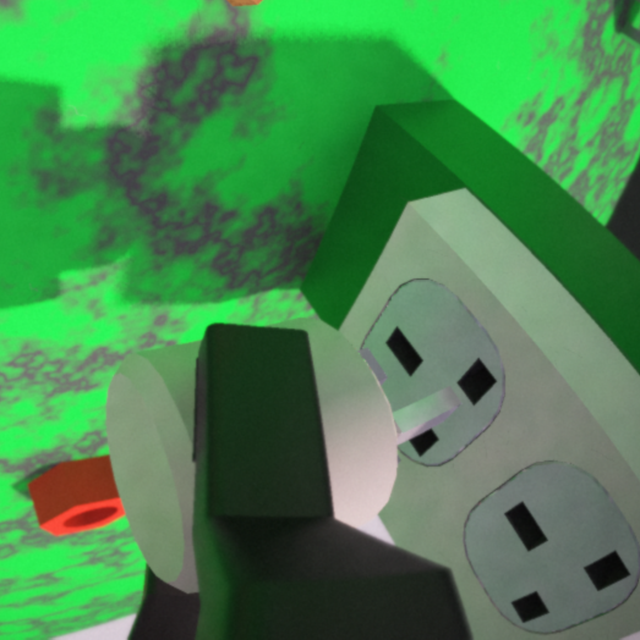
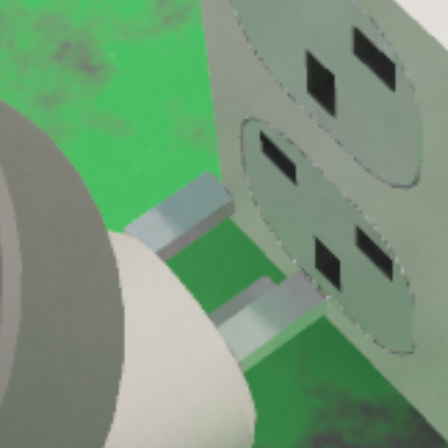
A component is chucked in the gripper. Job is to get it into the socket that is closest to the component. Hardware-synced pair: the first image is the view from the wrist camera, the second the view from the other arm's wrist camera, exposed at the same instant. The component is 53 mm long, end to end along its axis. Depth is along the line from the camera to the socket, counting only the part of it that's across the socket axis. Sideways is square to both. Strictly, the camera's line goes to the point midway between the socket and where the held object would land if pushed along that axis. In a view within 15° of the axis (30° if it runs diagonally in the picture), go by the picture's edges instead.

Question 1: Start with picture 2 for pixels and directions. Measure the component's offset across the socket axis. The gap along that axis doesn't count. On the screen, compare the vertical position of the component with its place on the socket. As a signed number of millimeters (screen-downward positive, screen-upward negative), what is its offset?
-0.9 mm
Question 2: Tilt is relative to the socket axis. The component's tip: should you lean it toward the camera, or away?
away
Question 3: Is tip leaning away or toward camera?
toward
